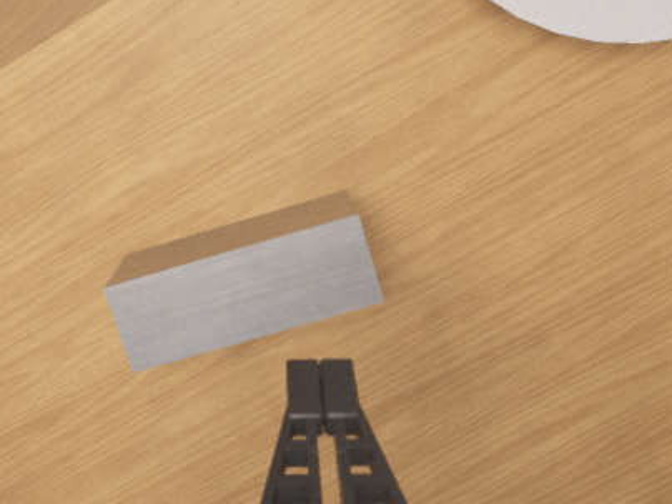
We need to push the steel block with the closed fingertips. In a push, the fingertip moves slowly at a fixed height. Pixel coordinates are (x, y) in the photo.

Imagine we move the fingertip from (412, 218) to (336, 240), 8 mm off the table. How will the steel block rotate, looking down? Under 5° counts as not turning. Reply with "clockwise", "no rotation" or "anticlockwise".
no rotation
